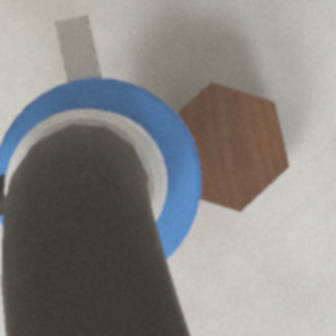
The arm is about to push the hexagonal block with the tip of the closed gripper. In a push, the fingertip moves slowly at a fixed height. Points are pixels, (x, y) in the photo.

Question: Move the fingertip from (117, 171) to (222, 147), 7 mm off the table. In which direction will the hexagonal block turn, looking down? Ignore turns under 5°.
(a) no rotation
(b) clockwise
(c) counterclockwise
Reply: a
